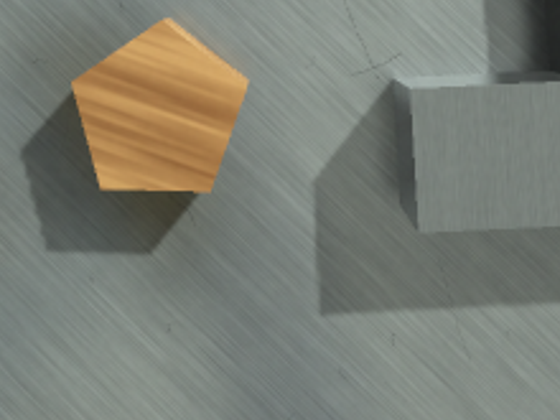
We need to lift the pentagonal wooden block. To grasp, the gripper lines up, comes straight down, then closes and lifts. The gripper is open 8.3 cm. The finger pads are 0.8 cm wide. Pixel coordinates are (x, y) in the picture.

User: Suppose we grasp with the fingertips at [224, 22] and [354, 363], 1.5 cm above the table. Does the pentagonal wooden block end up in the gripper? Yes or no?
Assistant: No
